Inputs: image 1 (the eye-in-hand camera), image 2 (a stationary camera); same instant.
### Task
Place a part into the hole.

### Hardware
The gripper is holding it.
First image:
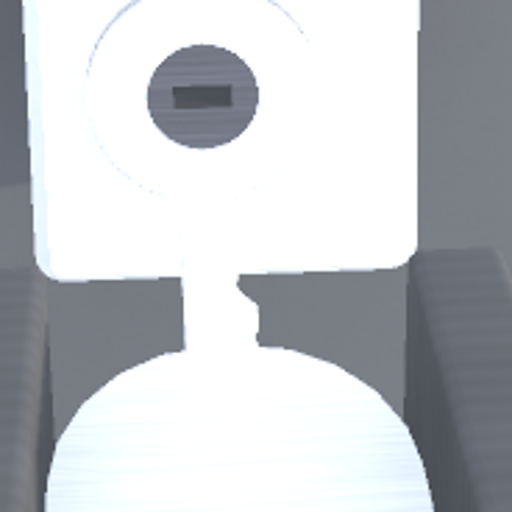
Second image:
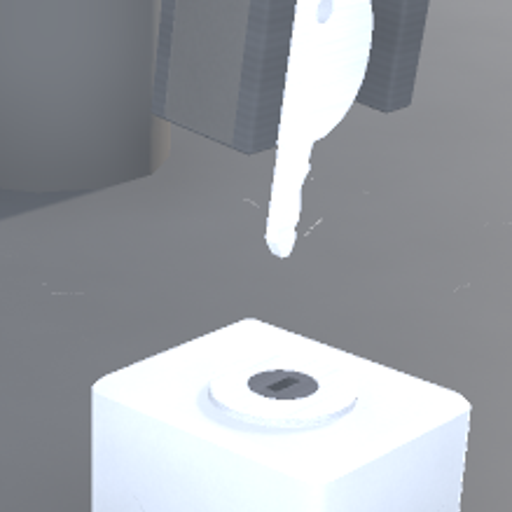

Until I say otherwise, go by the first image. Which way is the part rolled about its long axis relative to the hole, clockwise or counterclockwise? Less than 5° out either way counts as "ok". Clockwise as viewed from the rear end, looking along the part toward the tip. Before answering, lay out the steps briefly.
Across its tip, its midline runs from (201, 201) to (221, 201)
Matched to the hole, that would run from (201, 201) to (221, 201)
So it's rolled about 0°
So: ok
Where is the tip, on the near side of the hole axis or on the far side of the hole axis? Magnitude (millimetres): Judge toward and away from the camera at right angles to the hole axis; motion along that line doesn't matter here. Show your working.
The first image: tip at (211, 201), hole at (202, 96)
The second image: tip at (280, 253), hole at (282, 384)
Let g be the gap along the axis, d the offset away from the first image's camera, and s the offset to the right in the first image
s ≈ 0.1 mm
In the first image it looks 9.0 mm out along the axis: 0.48 g + 0.88 d = 9.0
In the second image it looks 21.0 mm out along the axis: 0.91 g - 0.24 d + 0.33 s = 21.0
Solving: g = 22.5 mm, d = -2.0 mm
So: 2.0 mm to the near side
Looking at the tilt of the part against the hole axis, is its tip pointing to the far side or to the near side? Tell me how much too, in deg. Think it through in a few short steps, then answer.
Tip at (211, 201)
30 mm back along its center line: (235, 488)
If it were straight, that would be at (232, 450)
The difference has a component of 39.6 px to the far side
At about 12.71 px/mm, that's 39.6 / 12.71 = 3.1 mm
Its rear end leans asin(3.1 / 30) = 6° that way, so its tip points to the near side
So: 6° to the near side
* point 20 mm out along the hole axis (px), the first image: (211, 205)
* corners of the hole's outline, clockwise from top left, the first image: (172, 86), (231, 84), (232, 107), (173, 109)
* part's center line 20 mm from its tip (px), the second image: (297, 135)
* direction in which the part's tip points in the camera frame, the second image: [-0.10, 0.83, 0.56]
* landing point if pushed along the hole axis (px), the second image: (273, 381)
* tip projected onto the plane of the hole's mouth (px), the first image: (201, 79)
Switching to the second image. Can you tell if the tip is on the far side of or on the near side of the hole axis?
far side
